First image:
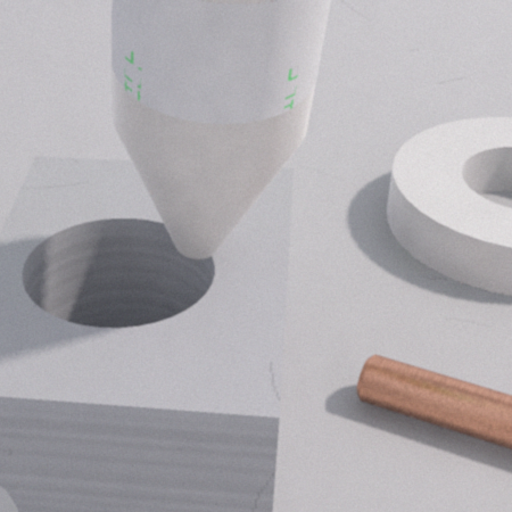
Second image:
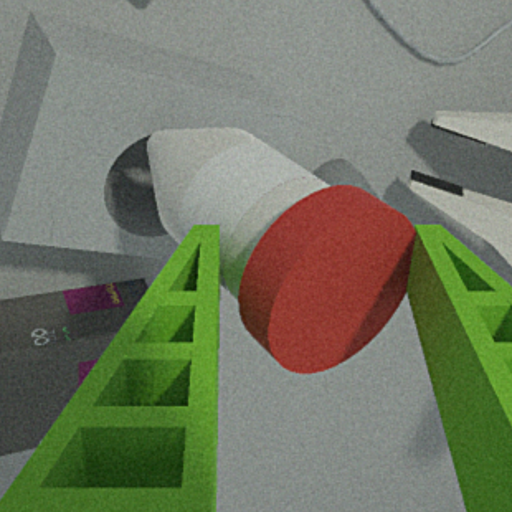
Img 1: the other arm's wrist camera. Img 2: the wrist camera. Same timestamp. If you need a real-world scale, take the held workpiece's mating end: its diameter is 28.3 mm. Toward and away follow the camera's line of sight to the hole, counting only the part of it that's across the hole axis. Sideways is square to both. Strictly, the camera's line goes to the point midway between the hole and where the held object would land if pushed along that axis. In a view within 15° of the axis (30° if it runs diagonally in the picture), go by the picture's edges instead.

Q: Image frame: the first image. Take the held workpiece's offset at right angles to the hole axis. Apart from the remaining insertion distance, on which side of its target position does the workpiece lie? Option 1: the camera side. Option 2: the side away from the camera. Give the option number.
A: 2
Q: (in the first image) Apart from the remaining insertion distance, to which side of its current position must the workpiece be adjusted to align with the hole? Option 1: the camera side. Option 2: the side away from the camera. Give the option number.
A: 1
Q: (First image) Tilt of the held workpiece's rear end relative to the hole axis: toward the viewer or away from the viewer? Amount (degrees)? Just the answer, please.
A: 10° toward
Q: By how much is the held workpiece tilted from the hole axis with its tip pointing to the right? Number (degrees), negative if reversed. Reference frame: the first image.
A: -3
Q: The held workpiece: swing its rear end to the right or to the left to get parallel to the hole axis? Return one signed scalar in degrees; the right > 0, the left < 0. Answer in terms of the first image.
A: -3
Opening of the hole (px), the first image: [118, 269]
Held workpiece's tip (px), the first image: [197, 244]
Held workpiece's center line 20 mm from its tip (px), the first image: [206, 144]
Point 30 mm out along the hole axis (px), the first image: [110, 94]
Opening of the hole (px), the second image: [162, 186]
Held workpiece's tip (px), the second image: [159, 143]
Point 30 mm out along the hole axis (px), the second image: [204, 250]
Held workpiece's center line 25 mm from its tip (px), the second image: [213, 187]
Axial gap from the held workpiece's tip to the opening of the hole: 1.8 mm
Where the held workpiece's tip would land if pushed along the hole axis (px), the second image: [157, 140]
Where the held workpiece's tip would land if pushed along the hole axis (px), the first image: [197, 253]
